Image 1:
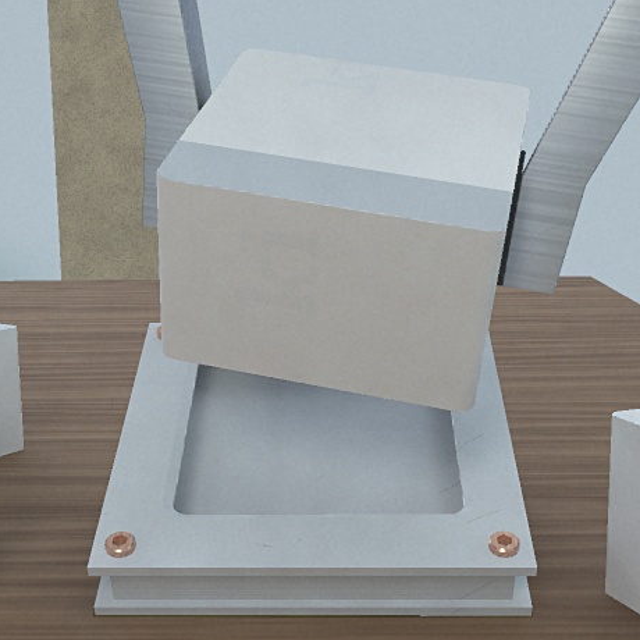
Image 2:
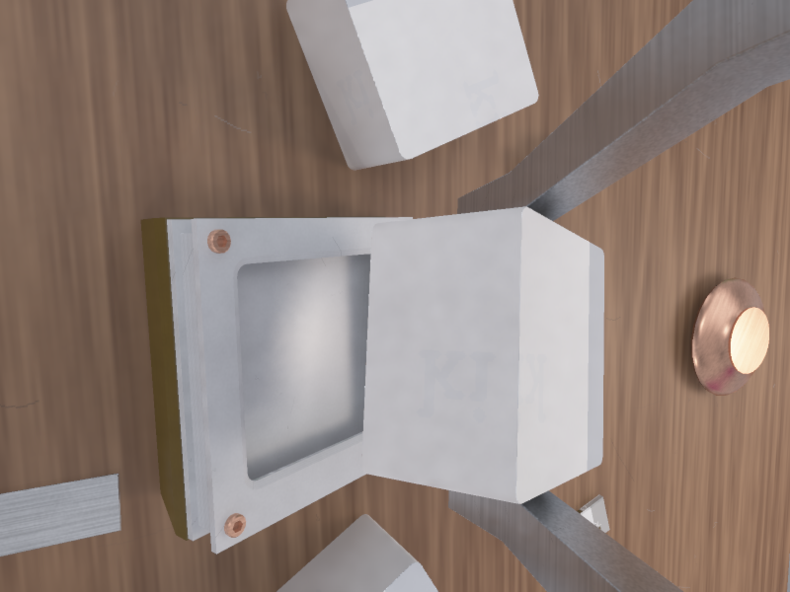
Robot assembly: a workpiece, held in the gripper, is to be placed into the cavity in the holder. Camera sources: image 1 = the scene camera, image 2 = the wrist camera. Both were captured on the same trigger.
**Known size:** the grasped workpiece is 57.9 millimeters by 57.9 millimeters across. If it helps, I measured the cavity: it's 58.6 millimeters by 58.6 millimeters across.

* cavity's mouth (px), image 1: (319, 420)
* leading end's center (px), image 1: (344, 297)
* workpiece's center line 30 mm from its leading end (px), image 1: (355, 162)
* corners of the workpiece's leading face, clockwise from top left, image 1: (242, 205), (502, 247), (472, 415), (157, 356)
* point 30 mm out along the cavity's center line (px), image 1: (317, 304)
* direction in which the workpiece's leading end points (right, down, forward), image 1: [-0.05, 0.80, 0.60]
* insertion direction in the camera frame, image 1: [0.02, 0.83, 0.55]
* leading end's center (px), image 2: (432, 348)
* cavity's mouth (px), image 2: (325, 356)
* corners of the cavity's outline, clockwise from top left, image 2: (239, 264), (384, 252), (388, 423), (250, 485)
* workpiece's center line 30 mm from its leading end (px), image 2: (540, 352)
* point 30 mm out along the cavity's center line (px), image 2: (405, 370)
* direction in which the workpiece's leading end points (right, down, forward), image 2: [-0.82, 0.02, 0.57]
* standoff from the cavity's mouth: 34.9 mm
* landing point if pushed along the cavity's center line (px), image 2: (337, 335)
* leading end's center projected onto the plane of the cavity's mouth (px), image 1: (344, 436)
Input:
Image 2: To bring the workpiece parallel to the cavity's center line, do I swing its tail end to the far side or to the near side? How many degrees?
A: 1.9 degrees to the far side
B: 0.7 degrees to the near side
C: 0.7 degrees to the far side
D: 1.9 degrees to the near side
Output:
D
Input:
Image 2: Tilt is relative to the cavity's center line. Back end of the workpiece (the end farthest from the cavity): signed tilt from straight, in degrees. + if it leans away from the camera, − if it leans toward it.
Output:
1.9°
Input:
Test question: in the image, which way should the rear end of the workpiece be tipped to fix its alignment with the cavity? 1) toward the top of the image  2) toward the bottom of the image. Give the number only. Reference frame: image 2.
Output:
2
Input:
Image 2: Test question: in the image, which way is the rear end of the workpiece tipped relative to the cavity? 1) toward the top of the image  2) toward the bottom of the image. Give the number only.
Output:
1
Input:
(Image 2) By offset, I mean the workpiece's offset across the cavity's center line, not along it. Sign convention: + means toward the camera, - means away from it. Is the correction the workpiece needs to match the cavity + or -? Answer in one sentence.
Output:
The correction is +.
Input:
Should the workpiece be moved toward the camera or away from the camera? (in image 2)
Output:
toward the camera
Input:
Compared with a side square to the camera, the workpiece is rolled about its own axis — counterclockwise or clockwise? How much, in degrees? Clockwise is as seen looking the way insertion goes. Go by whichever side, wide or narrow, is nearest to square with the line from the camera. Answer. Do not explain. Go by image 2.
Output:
0.0 degrees
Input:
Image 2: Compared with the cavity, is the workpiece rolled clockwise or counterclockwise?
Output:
clockwise
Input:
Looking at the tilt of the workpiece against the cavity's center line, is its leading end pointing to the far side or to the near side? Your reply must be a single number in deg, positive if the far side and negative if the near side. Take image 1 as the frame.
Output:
3.2
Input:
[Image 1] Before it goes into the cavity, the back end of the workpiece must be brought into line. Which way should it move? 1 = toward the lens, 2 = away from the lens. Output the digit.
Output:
2
